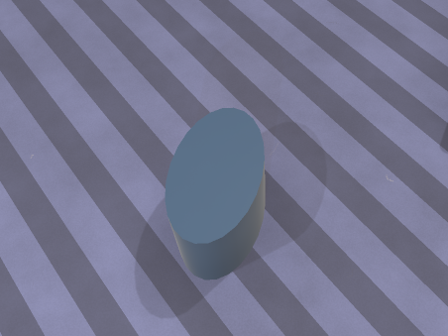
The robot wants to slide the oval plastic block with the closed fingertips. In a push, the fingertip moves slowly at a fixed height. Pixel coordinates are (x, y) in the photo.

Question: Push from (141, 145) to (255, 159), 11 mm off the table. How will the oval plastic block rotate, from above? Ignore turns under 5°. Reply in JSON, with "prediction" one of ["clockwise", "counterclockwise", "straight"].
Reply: {"prediction": "clockwise"}
